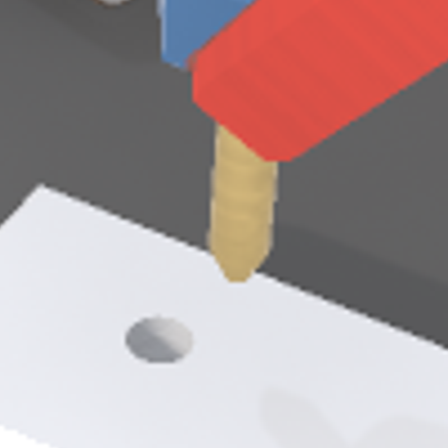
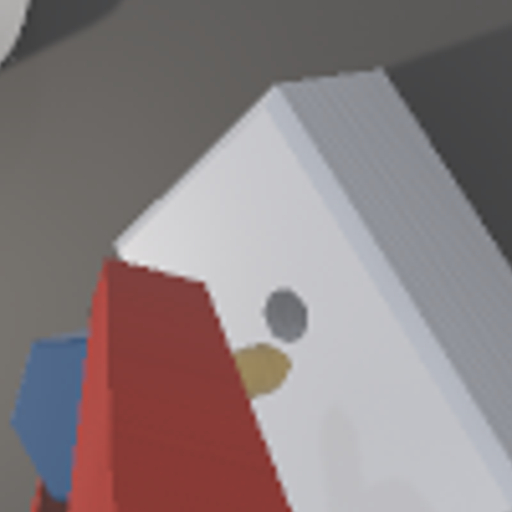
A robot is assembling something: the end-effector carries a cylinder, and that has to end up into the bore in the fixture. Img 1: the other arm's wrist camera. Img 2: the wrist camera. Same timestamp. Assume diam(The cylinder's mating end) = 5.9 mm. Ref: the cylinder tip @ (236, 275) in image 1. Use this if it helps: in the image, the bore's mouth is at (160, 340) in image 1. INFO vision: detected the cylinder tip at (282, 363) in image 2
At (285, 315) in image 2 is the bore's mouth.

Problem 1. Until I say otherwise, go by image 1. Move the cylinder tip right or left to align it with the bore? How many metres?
left, 0.0072 m
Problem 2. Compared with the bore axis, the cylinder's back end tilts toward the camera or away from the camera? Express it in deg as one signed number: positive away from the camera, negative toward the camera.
3.3
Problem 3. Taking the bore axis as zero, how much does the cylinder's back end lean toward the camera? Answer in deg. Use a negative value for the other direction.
-3.3
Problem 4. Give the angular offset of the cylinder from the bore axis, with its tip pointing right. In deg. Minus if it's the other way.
-1.3
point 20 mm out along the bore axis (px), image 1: (164, 179)
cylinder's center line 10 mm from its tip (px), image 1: (243, 189)
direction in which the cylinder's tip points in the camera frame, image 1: [-0.09, 0.66, 0.74]
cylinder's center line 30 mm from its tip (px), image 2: (112, 412)
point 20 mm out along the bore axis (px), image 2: (177, 348)
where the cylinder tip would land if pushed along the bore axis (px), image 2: (329, 347)
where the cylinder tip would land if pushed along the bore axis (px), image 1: (233, 344)
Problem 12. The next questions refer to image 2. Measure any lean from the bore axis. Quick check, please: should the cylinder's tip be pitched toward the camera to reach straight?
Yes
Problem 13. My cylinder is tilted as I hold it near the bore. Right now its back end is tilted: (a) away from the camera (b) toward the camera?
b
